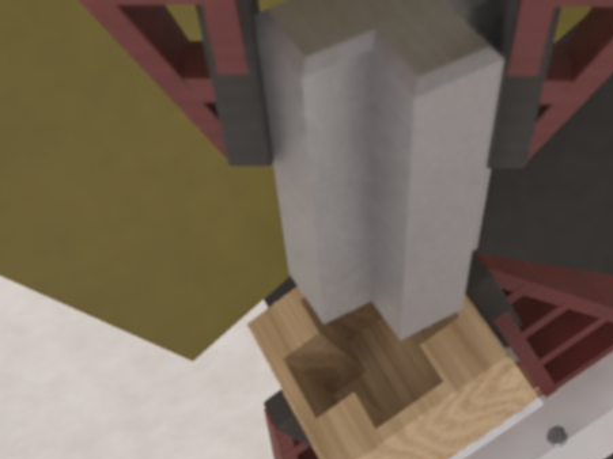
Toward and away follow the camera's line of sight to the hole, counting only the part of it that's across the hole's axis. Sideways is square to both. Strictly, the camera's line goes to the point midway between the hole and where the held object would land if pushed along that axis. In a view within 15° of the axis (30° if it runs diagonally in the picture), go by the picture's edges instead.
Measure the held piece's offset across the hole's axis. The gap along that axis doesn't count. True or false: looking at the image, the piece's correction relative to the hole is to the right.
False
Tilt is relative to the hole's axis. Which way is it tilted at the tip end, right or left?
left
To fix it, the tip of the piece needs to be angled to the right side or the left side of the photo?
It needs to be angled to the right side.
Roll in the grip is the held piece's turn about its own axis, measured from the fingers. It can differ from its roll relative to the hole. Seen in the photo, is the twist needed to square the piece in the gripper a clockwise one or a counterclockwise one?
It's a clockwise twist.
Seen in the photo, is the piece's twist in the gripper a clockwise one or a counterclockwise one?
It's a counterclockwise twist.
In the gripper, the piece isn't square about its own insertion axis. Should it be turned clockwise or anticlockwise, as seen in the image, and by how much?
clockwise, 31°
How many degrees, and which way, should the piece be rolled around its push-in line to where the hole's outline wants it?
3° clockwise.
